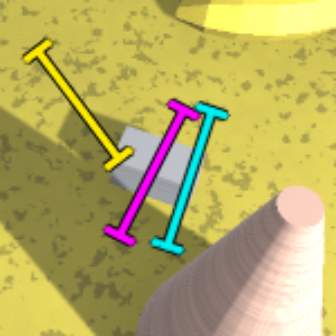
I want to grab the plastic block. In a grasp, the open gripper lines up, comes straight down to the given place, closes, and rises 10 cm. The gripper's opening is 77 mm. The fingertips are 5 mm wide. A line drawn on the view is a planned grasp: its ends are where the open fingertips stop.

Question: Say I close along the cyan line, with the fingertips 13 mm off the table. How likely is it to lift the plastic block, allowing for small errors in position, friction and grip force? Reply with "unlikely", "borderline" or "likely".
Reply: likely
